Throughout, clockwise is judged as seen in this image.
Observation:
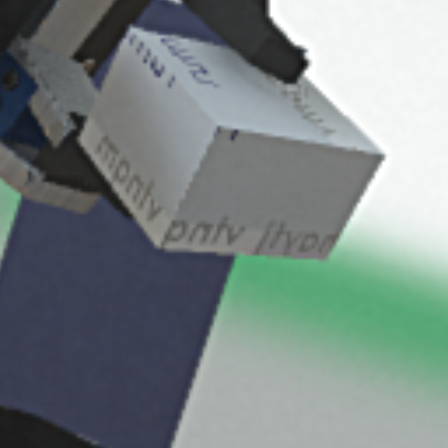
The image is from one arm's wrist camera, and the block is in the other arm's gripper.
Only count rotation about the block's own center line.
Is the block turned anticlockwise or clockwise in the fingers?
Anticlockwise
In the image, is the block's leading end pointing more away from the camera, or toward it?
Toward
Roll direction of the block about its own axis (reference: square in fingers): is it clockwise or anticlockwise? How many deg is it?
16.1° anticlockwise
